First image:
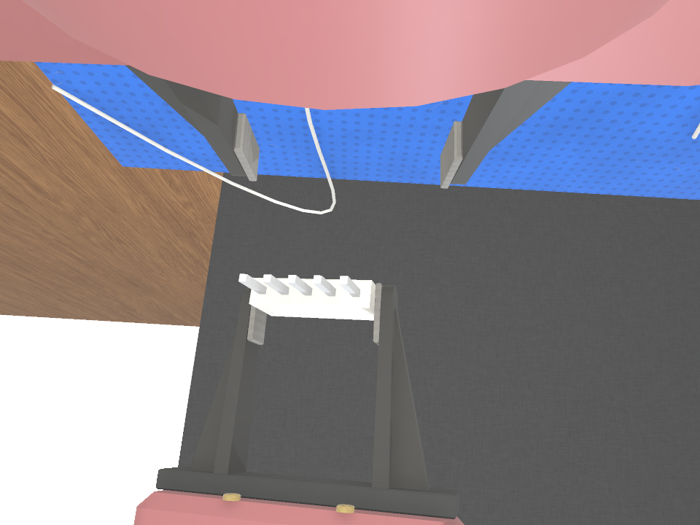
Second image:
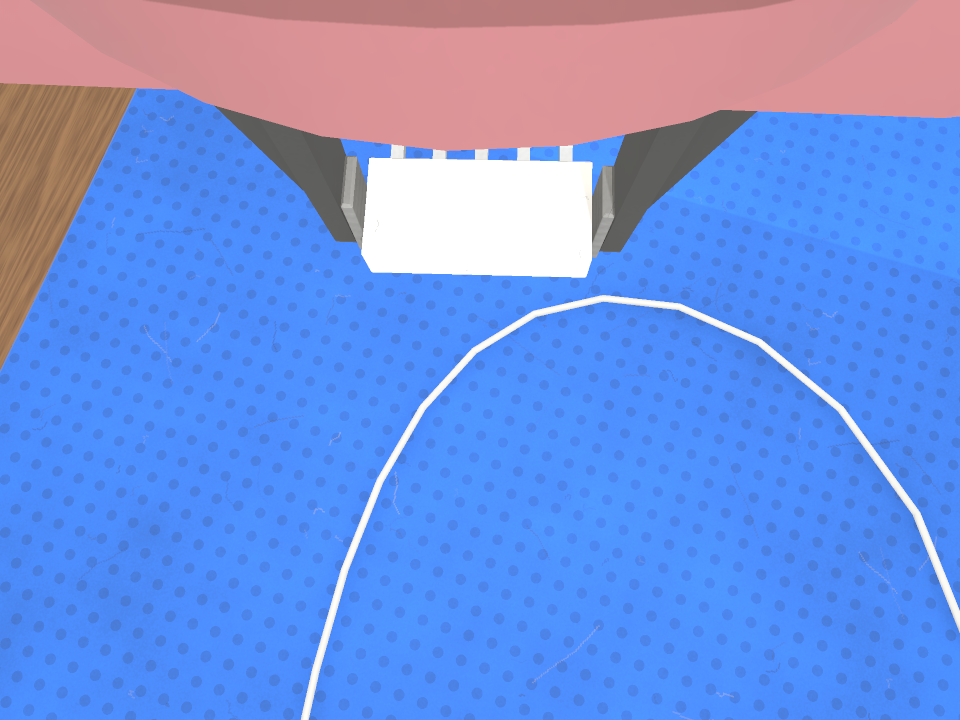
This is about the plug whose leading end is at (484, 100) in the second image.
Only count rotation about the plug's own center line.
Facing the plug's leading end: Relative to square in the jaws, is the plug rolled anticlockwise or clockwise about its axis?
Clockwise
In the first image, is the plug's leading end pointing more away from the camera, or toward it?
Toward
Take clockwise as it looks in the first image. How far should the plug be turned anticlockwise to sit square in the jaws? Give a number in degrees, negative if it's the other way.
+2.2
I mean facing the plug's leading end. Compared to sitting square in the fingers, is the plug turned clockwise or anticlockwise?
Clockwise
